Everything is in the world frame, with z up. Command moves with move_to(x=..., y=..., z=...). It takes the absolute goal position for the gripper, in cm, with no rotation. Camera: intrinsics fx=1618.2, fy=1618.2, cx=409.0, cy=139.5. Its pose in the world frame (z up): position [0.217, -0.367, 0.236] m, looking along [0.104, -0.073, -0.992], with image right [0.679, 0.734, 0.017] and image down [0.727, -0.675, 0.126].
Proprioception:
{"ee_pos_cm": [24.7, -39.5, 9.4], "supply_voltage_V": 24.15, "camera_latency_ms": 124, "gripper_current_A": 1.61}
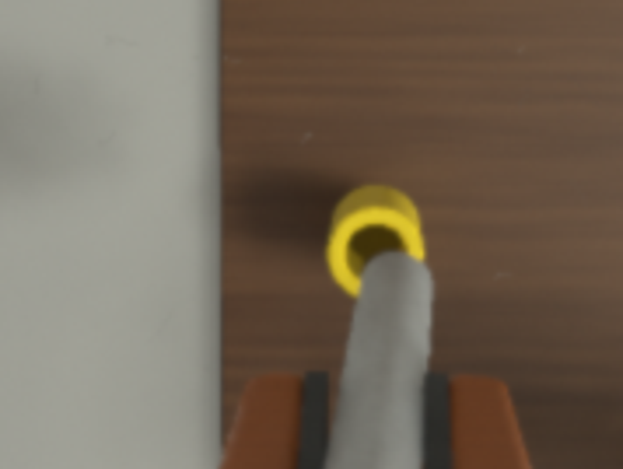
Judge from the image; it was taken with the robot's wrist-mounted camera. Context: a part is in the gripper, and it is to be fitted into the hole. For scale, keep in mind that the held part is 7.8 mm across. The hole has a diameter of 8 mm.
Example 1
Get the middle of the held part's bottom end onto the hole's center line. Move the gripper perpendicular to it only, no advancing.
move_to(x=24.8, y=-39.9, z=9.4)
